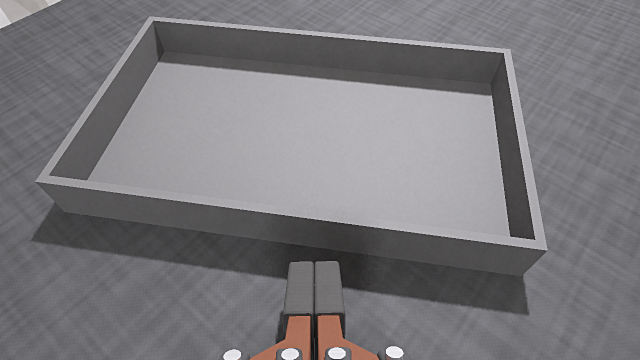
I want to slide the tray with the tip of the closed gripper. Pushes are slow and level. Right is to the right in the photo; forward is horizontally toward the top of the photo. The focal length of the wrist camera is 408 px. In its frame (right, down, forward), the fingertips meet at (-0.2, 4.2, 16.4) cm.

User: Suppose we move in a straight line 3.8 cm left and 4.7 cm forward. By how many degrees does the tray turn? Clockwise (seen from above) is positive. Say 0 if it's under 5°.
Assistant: 14

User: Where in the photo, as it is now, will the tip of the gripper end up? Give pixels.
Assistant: (233, 187)
